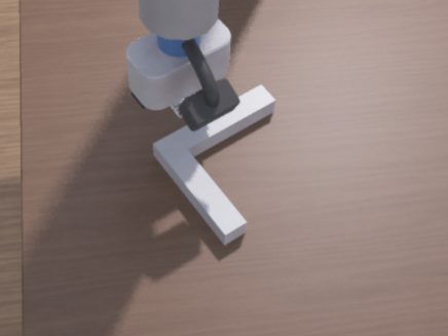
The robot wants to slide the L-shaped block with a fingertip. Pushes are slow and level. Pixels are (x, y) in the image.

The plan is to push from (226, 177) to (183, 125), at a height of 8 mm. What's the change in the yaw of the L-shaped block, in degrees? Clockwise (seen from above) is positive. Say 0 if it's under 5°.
0
